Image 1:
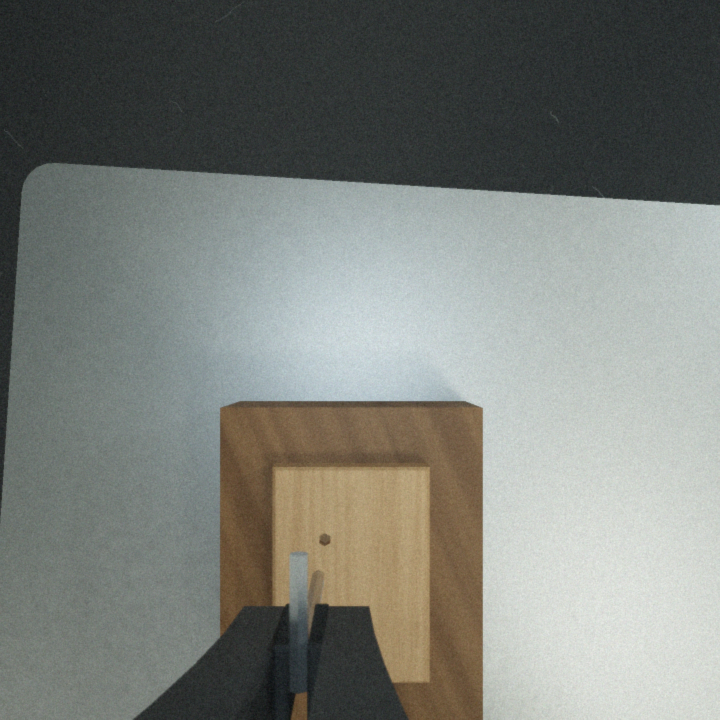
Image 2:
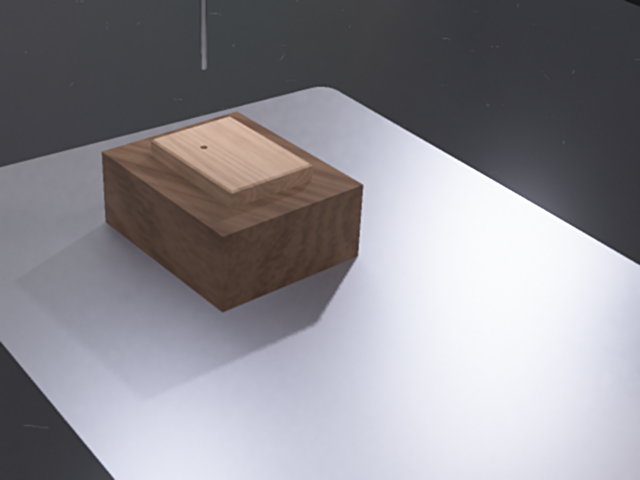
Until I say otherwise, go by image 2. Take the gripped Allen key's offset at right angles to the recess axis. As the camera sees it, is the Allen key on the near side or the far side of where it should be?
the far side
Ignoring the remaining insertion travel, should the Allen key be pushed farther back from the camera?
No.
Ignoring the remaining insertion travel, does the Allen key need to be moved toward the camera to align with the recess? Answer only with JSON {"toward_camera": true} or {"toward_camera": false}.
{"toward_camera": true}
